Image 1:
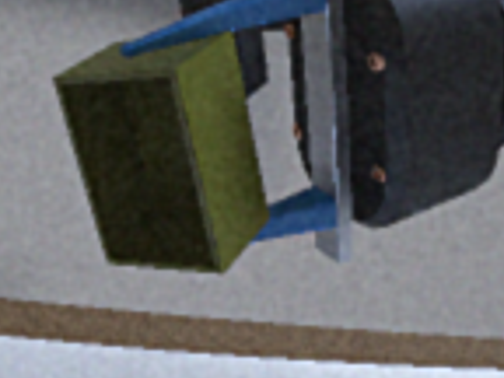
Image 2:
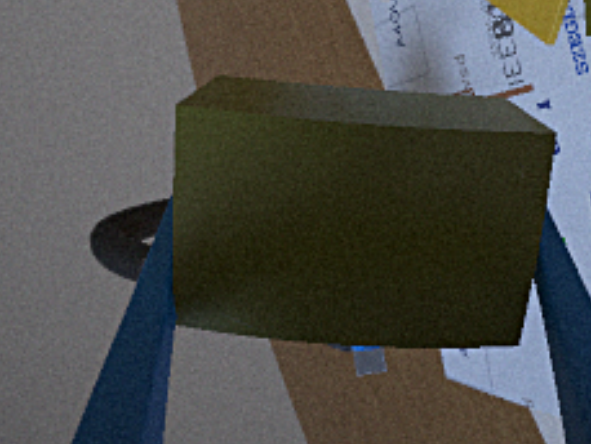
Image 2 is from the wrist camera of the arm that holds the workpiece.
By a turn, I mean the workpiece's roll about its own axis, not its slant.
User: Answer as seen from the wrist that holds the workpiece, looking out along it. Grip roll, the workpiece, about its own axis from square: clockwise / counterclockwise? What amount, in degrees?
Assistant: clockwise, 7 deg

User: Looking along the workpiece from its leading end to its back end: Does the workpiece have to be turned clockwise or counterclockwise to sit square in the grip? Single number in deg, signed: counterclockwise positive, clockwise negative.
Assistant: -7

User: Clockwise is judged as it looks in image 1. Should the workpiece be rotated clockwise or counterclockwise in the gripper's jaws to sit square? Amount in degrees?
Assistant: clockwise, 7 deg
